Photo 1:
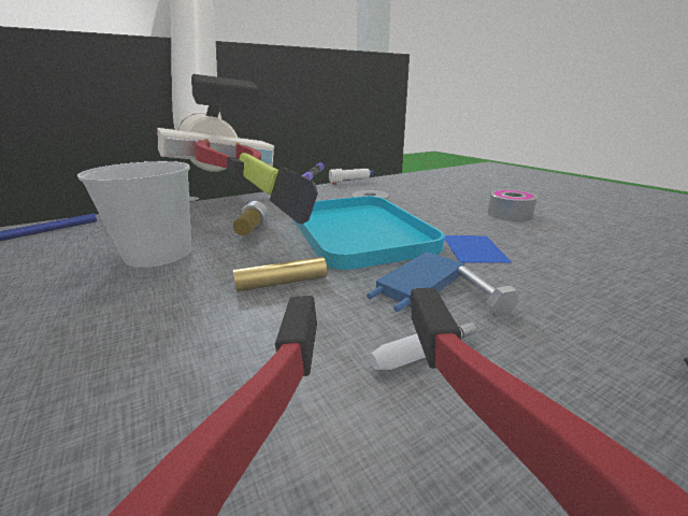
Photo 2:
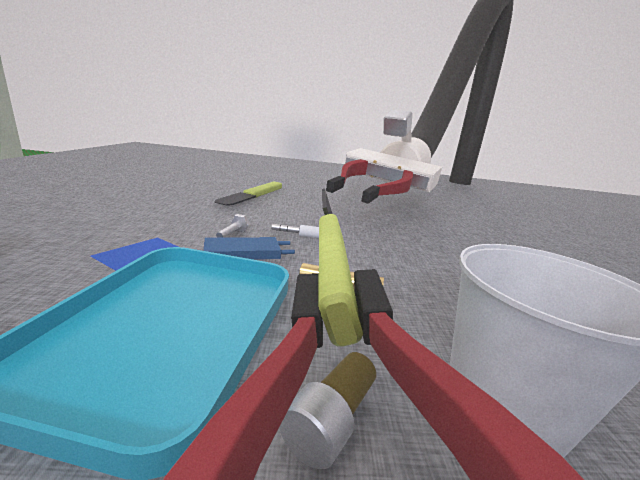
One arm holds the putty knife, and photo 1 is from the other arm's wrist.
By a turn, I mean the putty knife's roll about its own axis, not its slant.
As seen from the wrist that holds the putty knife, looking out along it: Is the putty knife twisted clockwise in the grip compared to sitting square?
No

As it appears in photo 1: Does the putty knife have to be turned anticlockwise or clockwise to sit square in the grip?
Anticlockwise

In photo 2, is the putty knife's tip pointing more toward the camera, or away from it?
Away

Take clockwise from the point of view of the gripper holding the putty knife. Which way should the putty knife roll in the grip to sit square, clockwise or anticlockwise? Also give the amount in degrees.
12 degrees clockwise

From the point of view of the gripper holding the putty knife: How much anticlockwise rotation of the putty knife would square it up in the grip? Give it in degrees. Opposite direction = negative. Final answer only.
-12
